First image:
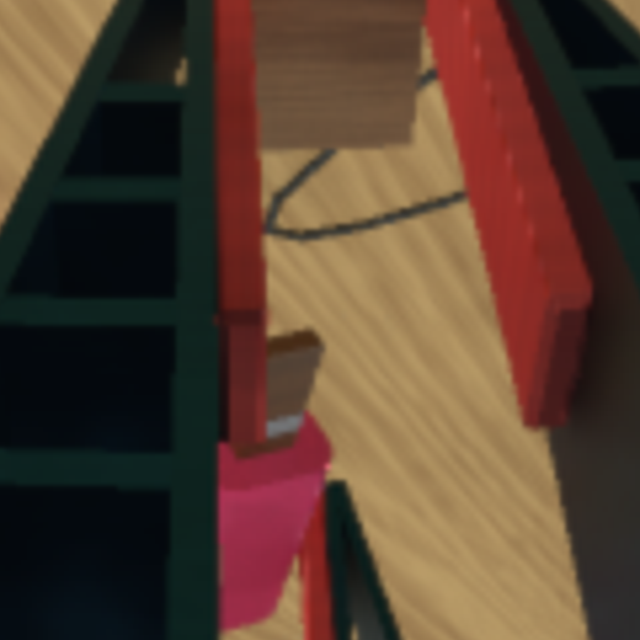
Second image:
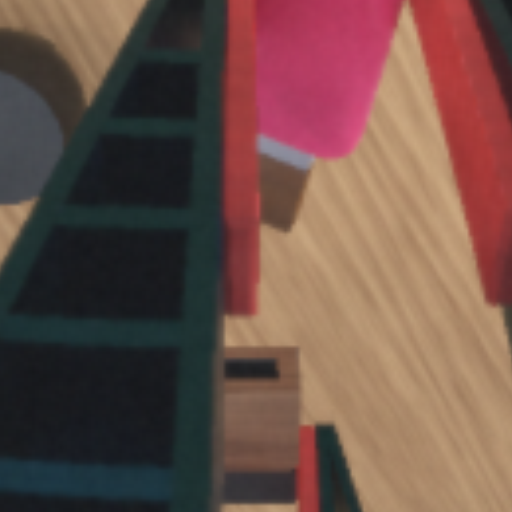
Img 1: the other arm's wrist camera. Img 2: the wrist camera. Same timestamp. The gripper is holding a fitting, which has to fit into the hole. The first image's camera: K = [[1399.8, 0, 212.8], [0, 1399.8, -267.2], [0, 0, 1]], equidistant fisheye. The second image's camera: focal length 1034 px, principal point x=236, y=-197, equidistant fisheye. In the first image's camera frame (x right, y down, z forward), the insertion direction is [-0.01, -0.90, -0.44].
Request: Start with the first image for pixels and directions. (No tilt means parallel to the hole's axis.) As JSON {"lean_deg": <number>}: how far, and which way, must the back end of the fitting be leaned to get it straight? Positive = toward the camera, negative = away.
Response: {"lean_deg": -7}
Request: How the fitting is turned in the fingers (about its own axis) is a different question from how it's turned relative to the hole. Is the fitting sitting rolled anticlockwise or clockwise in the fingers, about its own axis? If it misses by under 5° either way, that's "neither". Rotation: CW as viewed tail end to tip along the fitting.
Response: clockwise
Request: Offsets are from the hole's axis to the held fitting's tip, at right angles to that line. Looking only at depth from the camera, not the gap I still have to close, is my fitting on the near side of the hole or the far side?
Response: It's on the near side.
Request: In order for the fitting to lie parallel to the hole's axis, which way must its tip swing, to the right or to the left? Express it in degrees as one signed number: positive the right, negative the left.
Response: -10
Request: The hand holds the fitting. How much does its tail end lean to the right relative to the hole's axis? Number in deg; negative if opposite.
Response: -10
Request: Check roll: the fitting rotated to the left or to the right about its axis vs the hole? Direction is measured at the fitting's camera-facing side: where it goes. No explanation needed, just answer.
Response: right
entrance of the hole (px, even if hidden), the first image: x=325, y=113
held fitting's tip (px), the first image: x=292, y=341
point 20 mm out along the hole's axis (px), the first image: x=315, y=287
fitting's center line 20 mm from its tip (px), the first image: x=248, y=482
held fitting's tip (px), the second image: x=267, y=218
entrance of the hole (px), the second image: x=249, y=369
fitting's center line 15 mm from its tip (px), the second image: x=297, y=110
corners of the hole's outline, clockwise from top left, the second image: x=223, y=360, x=276, y=360, x=276, y=377, x=222, y=378
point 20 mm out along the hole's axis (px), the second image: x=249, y=247
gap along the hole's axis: 25.5 mm
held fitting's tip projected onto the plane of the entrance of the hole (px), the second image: x=265, y=377
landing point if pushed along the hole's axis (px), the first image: x=301, y=127
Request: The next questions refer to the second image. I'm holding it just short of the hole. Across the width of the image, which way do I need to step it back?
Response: To the left.
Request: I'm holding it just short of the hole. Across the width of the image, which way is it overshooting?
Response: To the right.
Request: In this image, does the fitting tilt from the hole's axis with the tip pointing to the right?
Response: no
